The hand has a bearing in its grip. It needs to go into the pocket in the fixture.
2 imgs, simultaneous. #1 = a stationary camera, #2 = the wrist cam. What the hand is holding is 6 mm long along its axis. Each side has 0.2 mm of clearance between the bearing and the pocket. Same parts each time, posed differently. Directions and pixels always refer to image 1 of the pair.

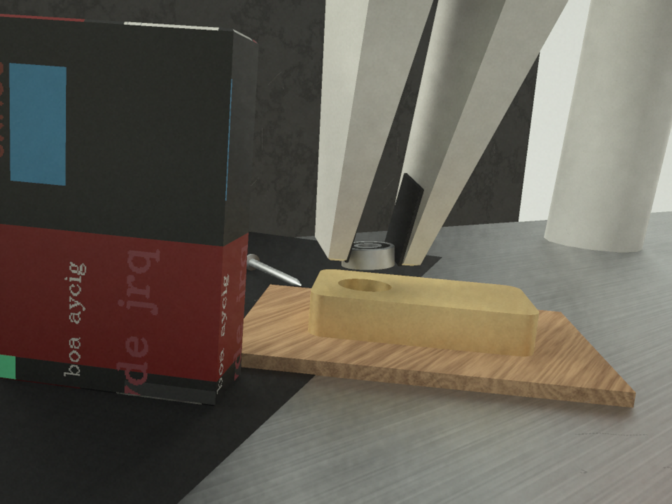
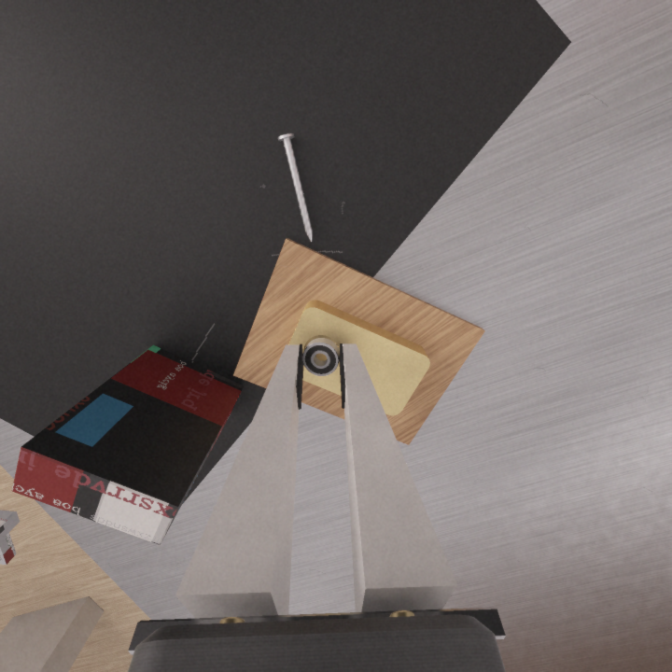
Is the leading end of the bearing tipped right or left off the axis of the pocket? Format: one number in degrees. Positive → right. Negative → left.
5
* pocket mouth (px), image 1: [364, 284]

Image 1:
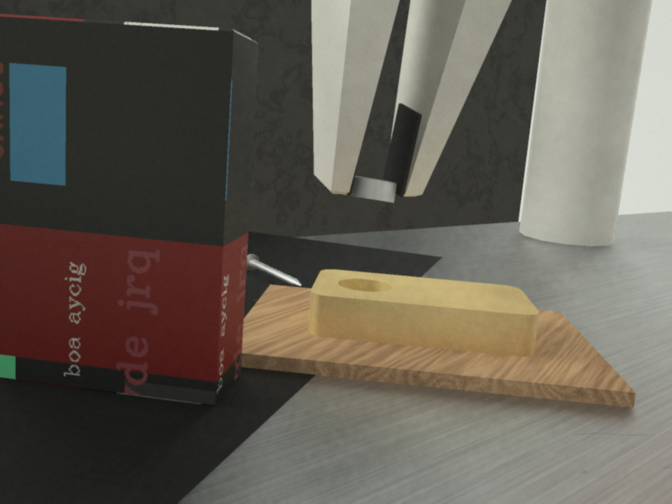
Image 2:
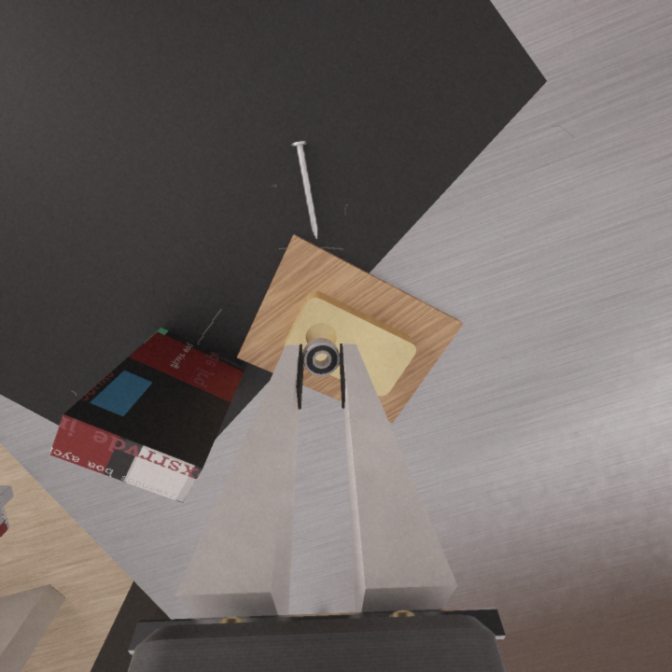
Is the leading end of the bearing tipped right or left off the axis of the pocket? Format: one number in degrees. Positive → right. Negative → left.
-4
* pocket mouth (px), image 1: [364, 284]
